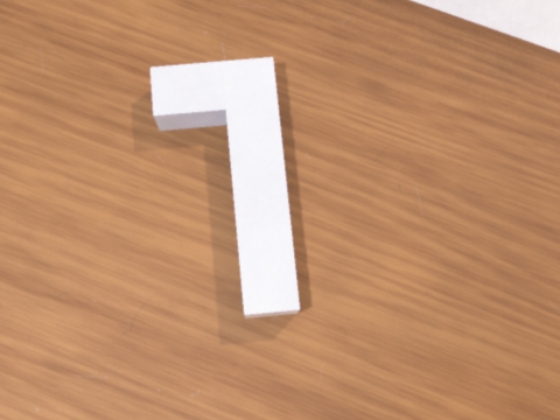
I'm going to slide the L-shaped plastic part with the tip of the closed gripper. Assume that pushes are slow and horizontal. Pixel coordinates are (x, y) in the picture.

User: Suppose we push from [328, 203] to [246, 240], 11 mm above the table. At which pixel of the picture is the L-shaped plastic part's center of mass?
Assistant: [243, 166]

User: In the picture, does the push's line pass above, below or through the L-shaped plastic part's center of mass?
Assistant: Below it

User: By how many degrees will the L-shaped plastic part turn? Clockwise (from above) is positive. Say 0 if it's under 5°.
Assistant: 24
